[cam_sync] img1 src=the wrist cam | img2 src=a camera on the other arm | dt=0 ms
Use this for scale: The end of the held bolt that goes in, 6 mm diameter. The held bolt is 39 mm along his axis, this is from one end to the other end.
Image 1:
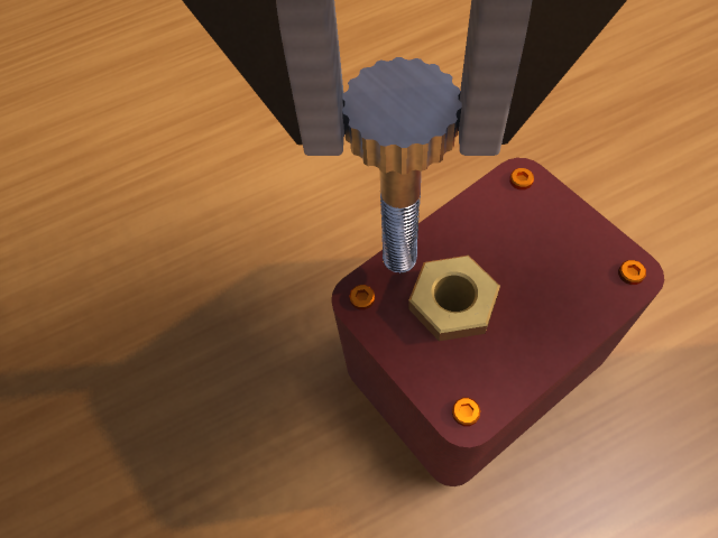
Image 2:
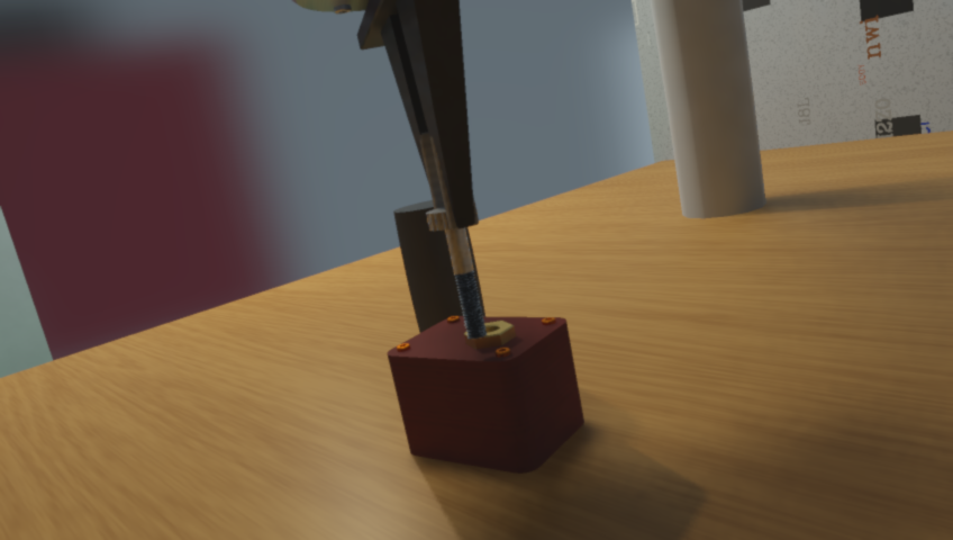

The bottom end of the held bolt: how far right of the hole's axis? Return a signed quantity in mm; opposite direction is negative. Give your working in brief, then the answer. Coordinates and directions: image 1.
Tip at (399,258), hole at (454,292)
Gap along the axis ≈ 1.5 mm
Pushed straight in, it lands at (399,263)
Its miss has a component of 56.7 px left
Scale that way ≈ 5.82 px/mm
Offset = 56.7 / 5.82 = 9.7 mm
Answer: -9.7

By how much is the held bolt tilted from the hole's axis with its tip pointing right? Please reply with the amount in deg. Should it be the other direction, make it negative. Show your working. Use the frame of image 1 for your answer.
Tip at (399,258)
30 mm back along its center line: (400,147)
If it were straight, that would be at (398,146)
The difference has a component of 2.9 px right
At about 7.59 px/mm, that's 2.9 / 7.59 = 0.4 mm
Its upper end leans asin(0.4 / 30) = 1° that way, so its tip points left
Answer: -1

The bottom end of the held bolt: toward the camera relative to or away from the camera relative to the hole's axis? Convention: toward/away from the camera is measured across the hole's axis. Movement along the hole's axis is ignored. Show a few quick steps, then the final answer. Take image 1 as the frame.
Image 1: tip at (399,258), hole at (454,292)
Image 2: tip at (477,336), hole at (488,328)
Let g be the gap along the axis, d the offset away from image 1's camera, and s the offset to the right in image 1
s ≈ -9.7 mm
In image 1 it looks 4.2 mm out along the axis: 0.45 g + 0.89 d + 0.09 s = 4.2
In image 2 it looks -1.6 mm out along the axis: 0.96 g - 0.04 d + 0.29 s = -1.6
Solving: g = 1.5 mm, d = 5.0 mm
Answer: Away
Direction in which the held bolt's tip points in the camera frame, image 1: [0.05, 0.46, 0.88]
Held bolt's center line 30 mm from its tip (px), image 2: (456,237)
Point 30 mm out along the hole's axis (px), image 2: (469,234)
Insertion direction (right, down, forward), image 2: [0.19, 0.96, 0.21]
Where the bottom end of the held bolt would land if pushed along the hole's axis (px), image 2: (478,341)
